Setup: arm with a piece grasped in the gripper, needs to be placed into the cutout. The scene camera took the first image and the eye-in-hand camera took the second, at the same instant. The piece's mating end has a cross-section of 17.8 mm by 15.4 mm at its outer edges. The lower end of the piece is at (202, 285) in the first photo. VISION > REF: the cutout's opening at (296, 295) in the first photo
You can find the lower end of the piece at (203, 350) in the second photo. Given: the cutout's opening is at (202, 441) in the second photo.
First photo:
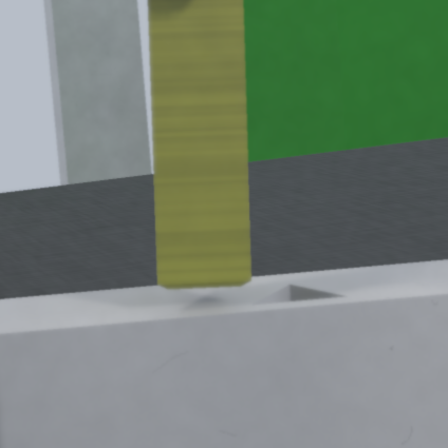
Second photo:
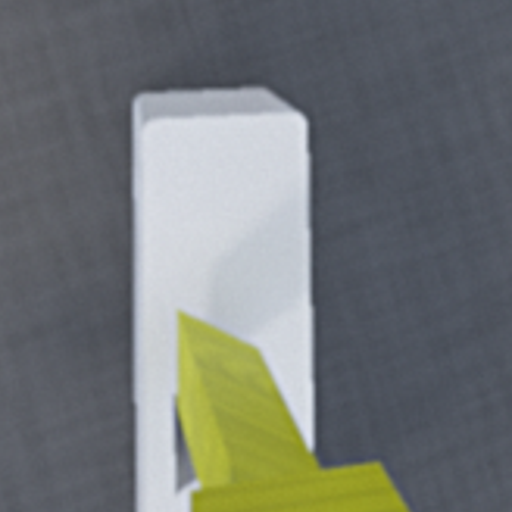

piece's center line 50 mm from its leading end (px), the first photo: (194, 24)
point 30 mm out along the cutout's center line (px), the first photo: (285, 141)
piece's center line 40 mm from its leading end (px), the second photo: (248, 471)
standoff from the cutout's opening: 0.36 cm
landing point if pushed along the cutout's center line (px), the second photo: (201, 343)
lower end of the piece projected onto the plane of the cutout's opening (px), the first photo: (204, 303)
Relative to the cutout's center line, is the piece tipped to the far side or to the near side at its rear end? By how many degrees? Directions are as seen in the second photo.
far side, 3 degrees
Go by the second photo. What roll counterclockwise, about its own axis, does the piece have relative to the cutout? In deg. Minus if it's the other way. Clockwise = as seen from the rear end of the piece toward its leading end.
0
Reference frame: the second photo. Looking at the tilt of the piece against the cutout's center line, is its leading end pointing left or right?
left
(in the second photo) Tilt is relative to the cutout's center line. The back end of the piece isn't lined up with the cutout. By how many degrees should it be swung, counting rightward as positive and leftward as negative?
-2°
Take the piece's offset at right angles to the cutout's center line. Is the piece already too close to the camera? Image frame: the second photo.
Yes
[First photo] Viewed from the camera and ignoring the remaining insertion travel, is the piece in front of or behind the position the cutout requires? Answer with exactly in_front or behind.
in_front
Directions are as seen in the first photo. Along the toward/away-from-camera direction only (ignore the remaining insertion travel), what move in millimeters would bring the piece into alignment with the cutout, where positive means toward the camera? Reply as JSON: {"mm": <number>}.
{"mm": -1.4}
